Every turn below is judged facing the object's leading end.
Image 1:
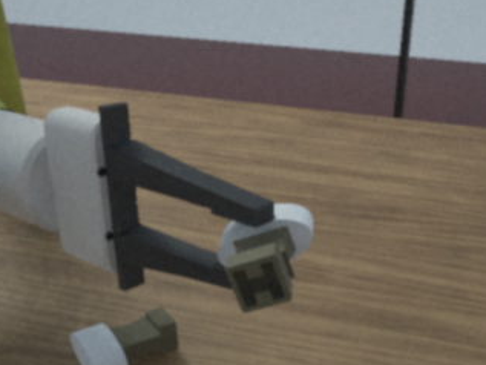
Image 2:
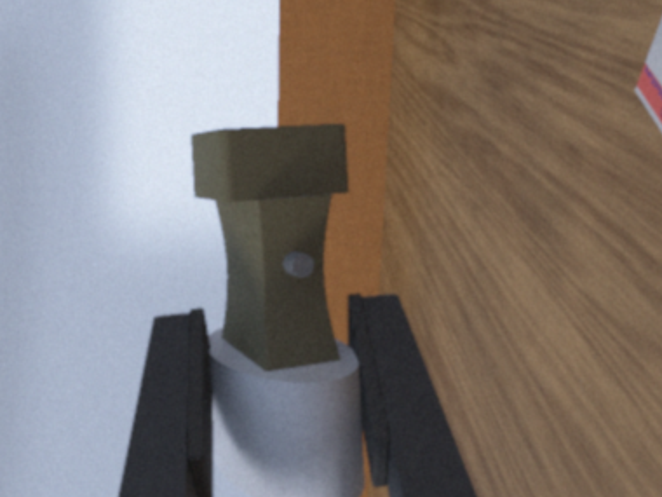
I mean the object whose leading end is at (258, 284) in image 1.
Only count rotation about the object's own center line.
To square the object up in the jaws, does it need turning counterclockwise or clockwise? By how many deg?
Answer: Clockwise, 19°
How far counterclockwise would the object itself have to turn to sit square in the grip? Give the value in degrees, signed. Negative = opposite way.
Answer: -19
